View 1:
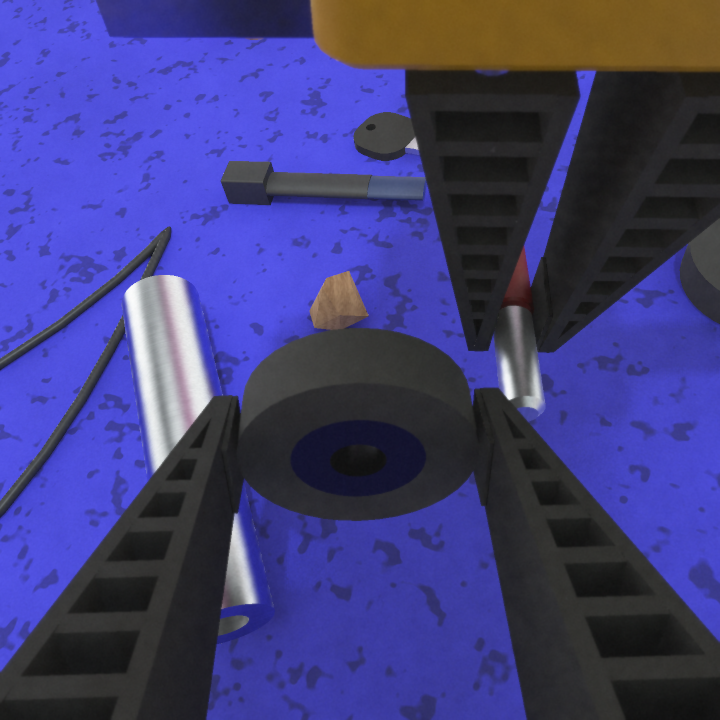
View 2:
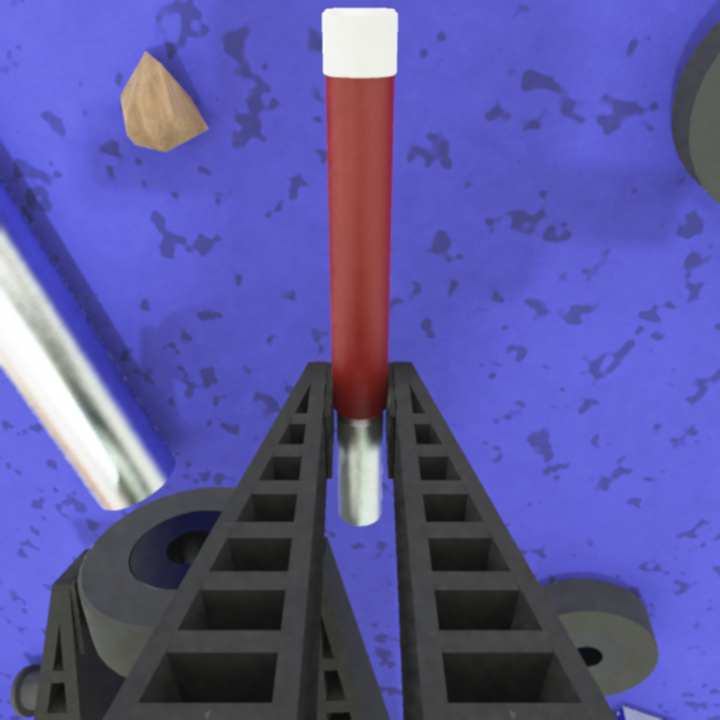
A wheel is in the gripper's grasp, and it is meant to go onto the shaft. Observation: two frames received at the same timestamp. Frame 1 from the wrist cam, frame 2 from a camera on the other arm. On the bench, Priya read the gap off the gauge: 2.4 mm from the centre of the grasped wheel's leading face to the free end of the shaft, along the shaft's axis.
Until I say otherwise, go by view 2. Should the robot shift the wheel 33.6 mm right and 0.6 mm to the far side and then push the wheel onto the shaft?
Not yet. Tilt the wheel's tail end 2.9 degrees left and 5.7 degrees to the far side, pivoting on its leading end. Then make that move, and push it straight on.

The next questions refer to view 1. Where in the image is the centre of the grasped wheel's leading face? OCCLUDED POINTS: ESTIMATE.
(356,404)

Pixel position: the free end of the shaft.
(524,414)

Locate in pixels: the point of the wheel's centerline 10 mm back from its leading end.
(357,447)

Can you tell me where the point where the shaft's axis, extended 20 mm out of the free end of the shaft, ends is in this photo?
(536,508)

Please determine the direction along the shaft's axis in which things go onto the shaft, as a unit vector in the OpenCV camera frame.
[0.04, -0.80, 0.60]

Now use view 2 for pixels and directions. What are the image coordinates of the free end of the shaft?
(360,516)

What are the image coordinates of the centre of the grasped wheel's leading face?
(192,546)

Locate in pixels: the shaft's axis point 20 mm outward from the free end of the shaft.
(360,587)

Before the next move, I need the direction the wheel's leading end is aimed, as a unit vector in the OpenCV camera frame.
[-0.07, -0.91, -0.40]

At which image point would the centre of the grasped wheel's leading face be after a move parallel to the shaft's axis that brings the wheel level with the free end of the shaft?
(190,537)

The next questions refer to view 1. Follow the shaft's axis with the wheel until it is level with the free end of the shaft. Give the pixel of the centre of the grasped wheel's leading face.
(357,393)
